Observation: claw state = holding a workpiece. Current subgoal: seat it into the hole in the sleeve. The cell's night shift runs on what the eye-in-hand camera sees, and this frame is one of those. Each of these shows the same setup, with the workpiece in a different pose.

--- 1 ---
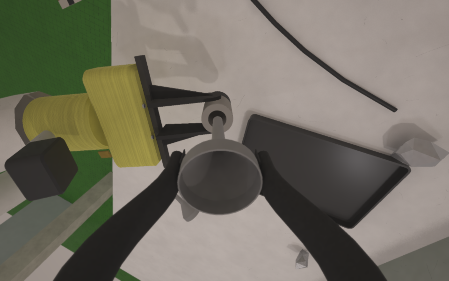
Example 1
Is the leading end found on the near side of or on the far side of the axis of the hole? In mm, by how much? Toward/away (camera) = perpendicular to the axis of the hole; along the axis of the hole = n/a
7.5 mm to the near side
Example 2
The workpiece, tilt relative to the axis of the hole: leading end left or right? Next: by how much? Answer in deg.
2° left
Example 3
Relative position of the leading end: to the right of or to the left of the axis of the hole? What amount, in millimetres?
0.4 mm right
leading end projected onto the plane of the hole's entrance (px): (217, 111)

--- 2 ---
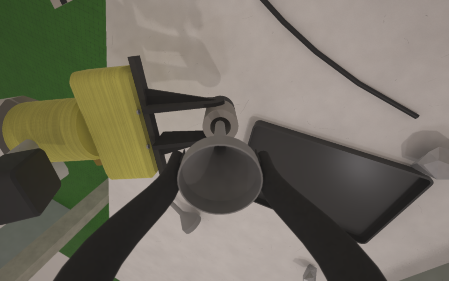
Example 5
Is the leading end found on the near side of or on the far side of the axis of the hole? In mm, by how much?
1.8 mm to the near side
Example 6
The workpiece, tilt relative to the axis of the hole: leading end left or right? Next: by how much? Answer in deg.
0°
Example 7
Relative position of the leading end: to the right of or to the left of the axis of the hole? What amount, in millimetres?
0.3 mm left
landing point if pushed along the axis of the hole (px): (220, 125)
